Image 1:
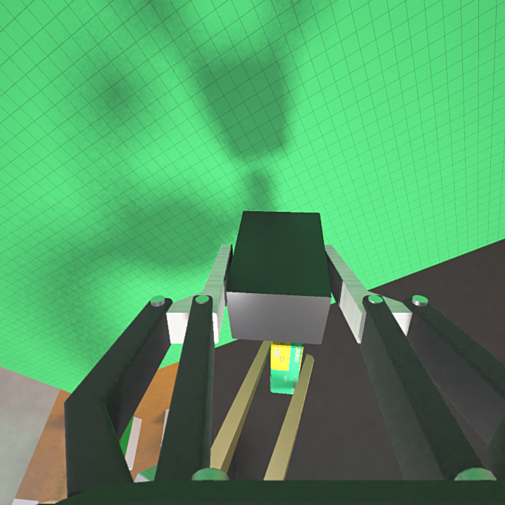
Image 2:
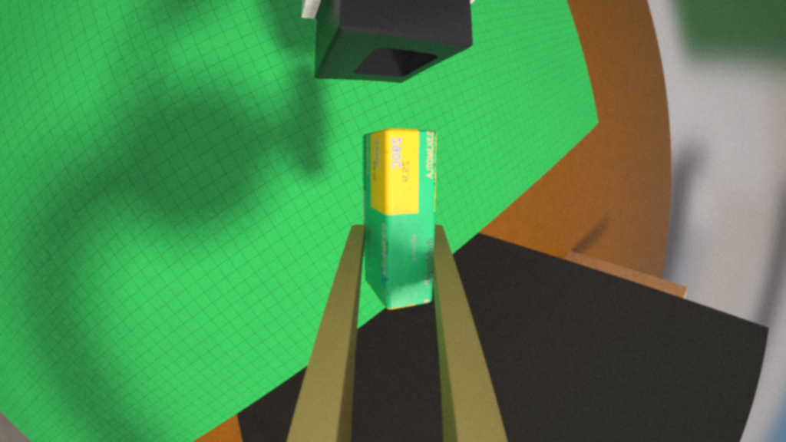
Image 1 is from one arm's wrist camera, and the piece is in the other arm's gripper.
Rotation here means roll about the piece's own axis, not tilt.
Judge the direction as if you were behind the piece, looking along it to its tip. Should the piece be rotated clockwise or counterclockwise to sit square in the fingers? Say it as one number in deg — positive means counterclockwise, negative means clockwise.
+21
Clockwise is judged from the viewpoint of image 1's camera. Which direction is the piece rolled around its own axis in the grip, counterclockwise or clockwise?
counterclockwise
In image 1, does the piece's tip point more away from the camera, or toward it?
toward
